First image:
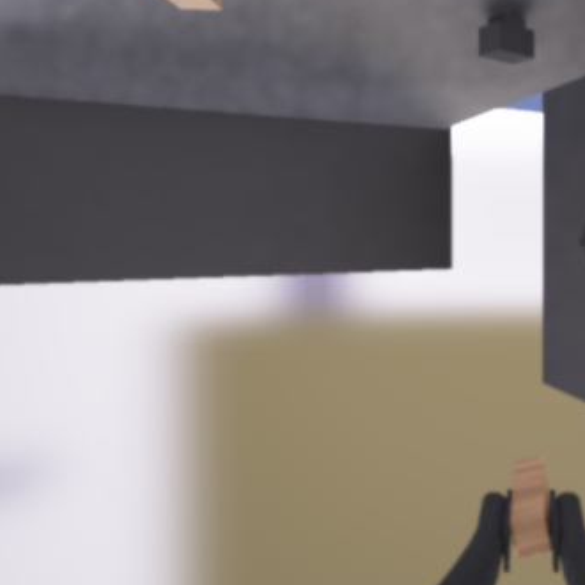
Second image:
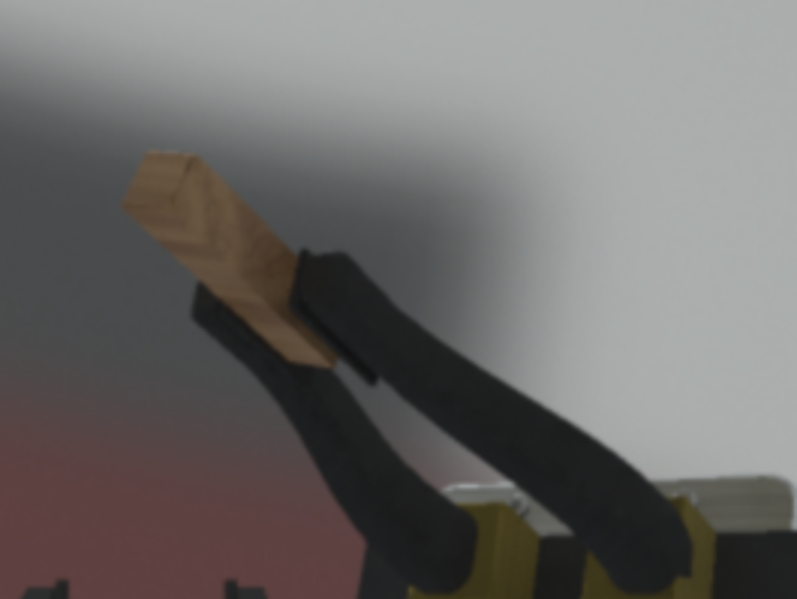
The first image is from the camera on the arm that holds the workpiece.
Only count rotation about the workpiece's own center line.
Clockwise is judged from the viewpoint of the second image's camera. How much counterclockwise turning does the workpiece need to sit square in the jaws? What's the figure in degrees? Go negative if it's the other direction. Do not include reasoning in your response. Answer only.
+14

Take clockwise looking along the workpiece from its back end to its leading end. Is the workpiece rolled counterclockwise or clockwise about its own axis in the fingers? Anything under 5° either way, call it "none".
counterclockwise

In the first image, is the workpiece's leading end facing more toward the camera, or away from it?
away

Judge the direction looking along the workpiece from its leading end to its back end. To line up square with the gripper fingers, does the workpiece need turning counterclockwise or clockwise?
counterclockwise
